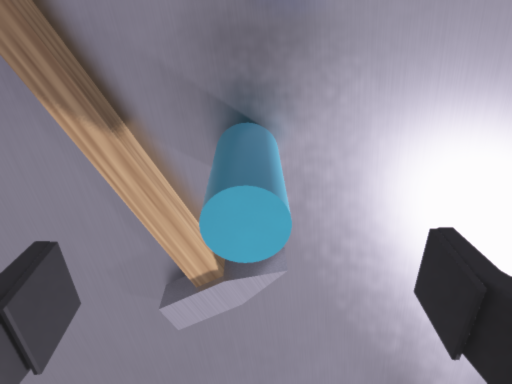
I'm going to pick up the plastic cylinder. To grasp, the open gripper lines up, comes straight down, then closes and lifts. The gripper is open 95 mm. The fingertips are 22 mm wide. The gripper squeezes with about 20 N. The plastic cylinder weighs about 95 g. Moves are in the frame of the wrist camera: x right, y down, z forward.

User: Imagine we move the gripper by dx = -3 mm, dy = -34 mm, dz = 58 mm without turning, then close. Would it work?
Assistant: No.

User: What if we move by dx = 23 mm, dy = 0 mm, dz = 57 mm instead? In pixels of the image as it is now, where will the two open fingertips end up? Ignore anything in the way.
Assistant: (194, 242) and (412, 235)
